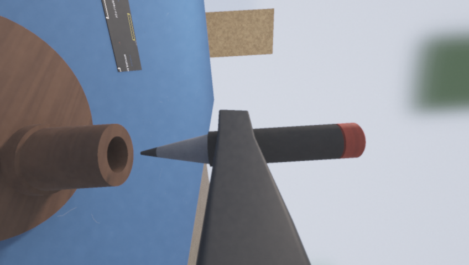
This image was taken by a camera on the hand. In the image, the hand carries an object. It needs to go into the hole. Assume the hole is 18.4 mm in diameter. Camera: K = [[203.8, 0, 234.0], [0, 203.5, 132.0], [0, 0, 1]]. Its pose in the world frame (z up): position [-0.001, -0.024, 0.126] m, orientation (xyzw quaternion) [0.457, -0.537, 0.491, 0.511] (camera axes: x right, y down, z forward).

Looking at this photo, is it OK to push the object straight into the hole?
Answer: Yes. It's lined up and straight, so push it straight in.
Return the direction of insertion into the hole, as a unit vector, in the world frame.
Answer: [0.00, 0.00, -1.00]
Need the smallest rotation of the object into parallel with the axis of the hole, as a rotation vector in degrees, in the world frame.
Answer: [0, 0, 0]
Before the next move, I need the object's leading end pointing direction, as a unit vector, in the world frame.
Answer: [0.00, 0.00, -1.00]
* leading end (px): [141, 153]
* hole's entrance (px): [118, 154]
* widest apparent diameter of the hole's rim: 37 px
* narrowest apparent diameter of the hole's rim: 21 px
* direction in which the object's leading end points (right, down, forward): [-1.00, 0.06, -0.01]
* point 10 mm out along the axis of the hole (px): [138, 153]
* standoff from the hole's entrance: 11.4 mm
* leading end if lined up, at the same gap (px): [141, 153]
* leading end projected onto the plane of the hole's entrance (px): [118, 154]
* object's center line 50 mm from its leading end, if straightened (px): [240, 147]
